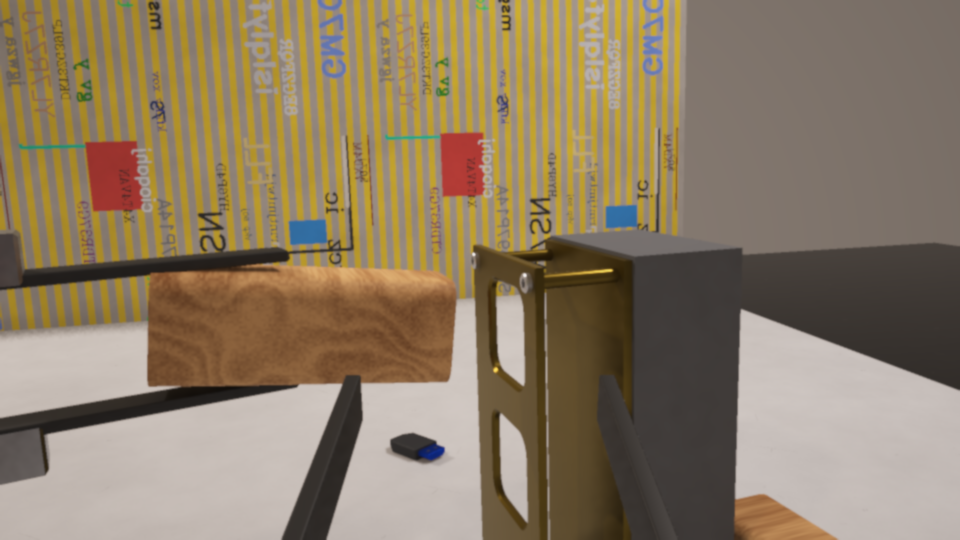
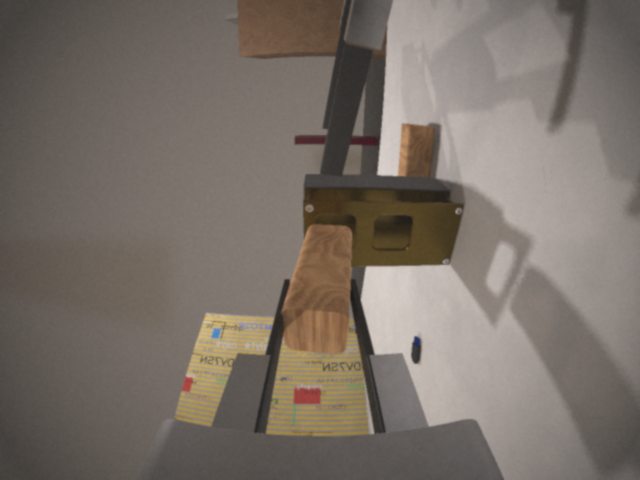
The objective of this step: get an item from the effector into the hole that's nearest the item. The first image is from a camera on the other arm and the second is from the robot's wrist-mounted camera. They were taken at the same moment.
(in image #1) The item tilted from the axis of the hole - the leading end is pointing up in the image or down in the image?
down

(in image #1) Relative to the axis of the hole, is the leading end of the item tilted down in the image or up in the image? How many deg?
down, 6°

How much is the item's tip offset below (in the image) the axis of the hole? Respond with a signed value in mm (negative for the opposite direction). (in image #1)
-5

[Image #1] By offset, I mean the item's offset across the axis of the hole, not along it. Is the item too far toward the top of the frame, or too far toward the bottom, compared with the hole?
Too far toward the top

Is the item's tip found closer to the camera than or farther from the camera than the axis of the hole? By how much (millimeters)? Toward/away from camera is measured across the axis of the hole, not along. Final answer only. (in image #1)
closer, 5 mm

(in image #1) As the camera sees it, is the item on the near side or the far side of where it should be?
the near side

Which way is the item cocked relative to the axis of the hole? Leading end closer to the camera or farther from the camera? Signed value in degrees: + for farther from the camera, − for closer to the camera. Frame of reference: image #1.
1

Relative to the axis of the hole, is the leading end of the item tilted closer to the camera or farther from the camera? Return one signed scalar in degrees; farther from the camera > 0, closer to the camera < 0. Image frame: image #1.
1
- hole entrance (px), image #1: [505, 332]
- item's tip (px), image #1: [440, 324]
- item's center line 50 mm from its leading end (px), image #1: [288, 322]
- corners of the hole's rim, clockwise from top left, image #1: [487, 276], [521, 292], [523, 394], [490, 366]
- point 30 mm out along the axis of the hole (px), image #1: [422, 341]
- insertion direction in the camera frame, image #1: [0.95, -0.08, 0.30]
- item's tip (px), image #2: [329, 244]
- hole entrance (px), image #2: [335, 233]
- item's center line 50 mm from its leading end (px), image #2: [322, 285]
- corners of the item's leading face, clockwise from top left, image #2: [307, 223], [352, 226], [349, 263], [308, 261]
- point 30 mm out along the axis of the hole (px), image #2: [337, 252]
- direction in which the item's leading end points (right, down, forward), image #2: [0.11, -0.50, 0.86]
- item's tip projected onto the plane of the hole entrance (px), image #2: [328, 229]
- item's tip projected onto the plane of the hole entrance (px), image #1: [507, 317]
